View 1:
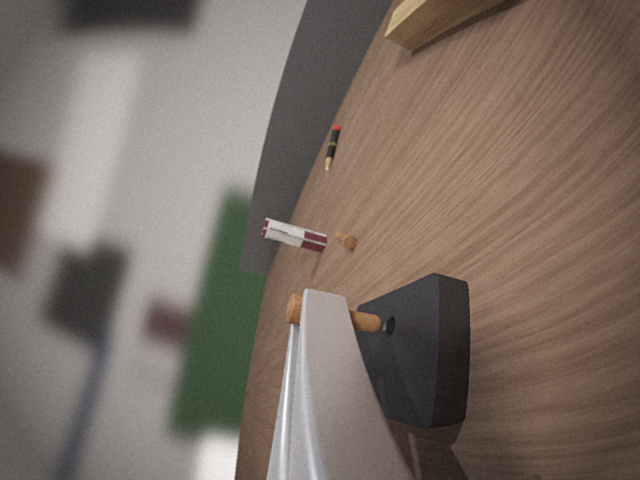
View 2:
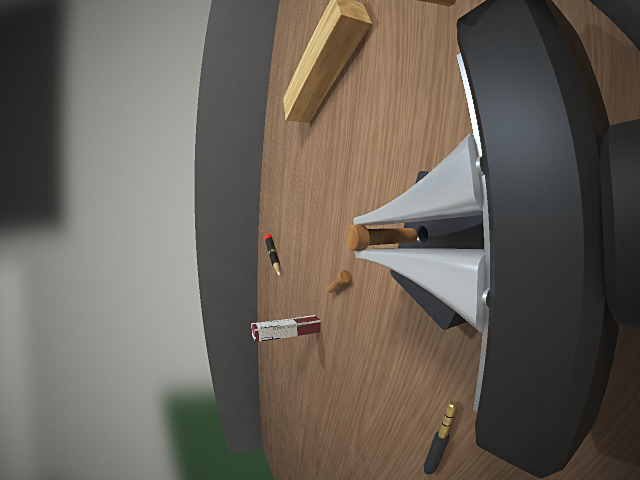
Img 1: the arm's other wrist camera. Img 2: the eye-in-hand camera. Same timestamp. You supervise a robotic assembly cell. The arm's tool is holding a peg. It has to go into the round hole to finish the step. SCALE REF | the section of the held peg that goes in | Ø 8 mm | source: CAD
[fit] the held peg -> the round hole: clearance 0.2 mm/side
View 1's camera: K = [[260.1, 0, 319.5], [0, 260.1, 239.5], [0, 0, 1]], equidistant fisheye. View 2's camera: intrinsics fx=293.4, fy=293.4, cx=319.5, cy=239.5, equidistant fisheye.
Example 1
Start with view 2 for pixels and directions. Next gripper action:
It's lined up and straight, so guide it straight in.
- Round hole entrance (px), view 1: [389, 326]
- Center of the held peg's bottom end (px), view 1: [380, 324]
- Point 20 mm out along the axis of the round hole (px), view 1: [349, 319]
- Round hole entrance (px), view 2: [421, 234]
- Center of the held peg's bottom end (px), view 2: [415, 235]
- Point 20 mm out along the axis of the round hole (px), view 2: [393, 235]
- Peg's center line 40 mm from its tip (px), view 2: [352, 237]
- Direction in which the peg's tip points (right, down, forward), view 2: [0.92, -0.04, 0.39]
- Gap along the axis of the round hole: 4.7 mm
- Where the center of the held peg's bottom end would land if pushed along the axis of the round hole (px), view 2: [421, 234]
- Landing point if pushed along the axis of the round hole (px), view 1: [389, 326]
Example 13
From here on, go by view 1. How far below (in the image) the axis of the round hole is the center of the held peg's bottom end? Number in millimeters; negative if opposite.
0.0
